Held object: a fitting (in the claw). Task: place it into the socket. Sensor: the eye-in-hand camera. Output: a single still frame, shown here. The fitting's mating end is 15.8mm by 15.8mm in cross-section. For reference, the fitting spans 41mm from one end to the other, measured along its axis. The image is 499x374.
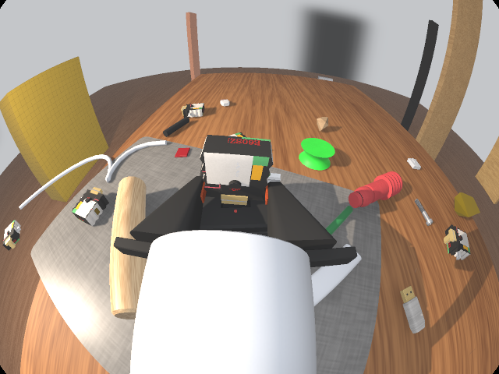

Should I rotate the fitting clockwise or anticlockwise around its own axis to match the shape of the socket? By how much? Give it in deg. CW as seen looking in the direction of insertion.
Anticlockwise, 4°

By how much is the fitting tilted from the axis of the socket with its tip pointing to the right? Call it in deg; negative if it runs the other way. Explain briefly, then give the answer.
Tip at (234, 194)
30 mm back along its center line: (236, 161)
If it were straight, that would be at (232, 159)
The difference has a component of 4.2 px to the right
At about 1.88 px/mm, that's 4.2 / 1.88 = 2.2 mm
Its back end leans asin(2.2 / 30) = 4° that way, so its tip points to the left
So: -4

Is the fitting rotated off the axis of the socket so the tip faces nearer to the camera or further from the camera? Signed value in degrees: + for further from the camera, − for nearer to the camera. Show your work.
If it were straight, the fitting would be seen about 38° from end-on
It's seen about 36° from end-on
Its back end leans 38 - 36 = 2° nearer to the camera, so its tip points further from the camera
So: +2

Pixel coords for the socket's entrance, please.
(235, 195)

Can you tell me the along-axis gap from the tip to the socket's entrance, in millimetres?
1.1 mm

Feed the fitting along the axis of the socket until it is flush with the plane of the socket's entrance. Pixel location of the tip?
(234, 195)
